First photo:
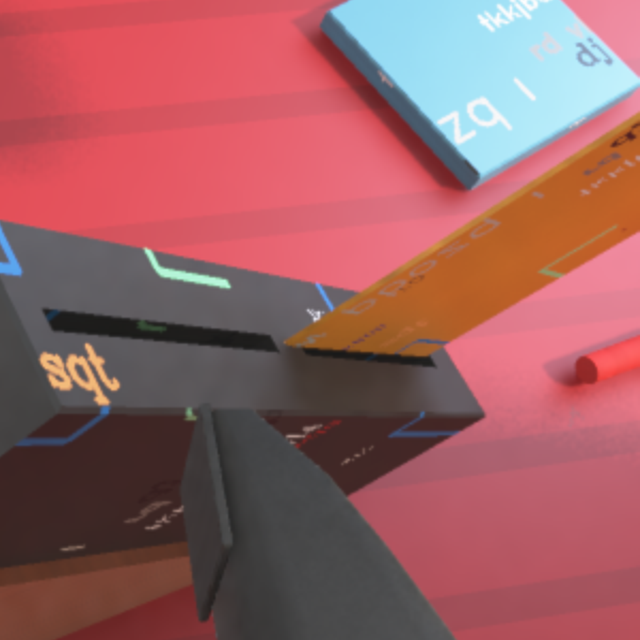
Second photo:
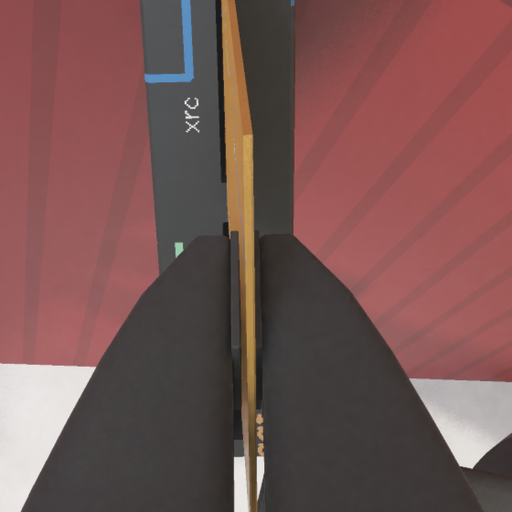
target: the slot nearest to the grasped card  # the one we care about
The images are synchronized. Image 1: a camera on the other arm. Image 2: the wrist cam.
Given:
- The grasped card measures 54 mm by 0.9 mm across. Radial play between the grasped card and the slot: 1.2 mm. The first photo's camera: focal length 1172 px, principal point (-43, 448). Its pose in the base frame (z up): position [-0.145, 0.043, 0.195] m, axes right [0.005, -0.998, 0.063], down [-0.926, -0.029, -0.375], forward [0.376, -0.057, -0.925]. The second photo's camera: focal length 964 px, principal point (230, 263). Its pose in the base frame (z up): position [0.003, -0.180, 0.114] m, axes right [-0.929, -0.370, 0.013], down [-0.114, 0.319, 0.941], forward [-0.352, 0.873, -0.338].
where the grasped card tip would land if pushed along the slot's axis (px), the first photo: (357, 352)
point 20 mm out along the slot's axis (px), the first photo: (477, 287)
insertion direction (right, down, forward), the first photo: [-0.64, 0.50, 0.58]
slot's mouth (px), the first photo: (373, 354)
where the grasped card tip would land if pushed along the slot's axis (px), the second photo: (226, 76)
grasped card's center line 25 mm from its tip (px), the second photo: (231, 134)
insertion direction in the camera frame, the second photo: [0.00, -0.51, 0.86]
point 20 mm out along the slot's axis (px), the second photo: (224, 79)
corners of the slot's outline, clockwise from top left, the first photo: (296, 338), (428, 353), (437, 367), (306, 355)
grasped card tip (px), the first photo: (361, 350)
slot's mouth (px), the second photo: (225, 41)
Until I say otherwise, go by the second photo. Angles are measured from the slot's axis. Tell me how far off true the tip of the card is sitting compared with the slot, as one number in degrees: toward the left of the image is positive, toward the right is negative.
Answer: 2°
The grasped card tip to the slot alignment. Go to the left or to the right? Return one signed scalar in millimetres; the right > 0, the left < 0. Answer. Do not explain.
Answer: -0.3
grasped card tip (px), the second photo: (226, 78)
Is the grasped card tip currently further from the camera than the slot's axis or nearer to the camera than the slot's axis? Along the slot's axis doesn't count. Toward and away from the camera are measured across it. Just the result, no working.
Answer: further
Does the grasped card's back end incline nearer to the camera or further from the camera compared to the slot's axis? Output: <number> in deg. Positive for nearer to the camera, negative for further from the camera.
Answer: -1
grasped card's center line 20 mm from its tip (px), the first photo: (468, 284)
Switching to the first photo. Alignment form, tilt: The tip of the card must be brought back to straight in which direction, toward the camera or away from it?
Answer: The tip must be brought back 2° toward the camera.
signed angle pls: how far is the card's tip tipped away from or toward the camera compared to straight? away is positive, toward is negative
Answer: +2°
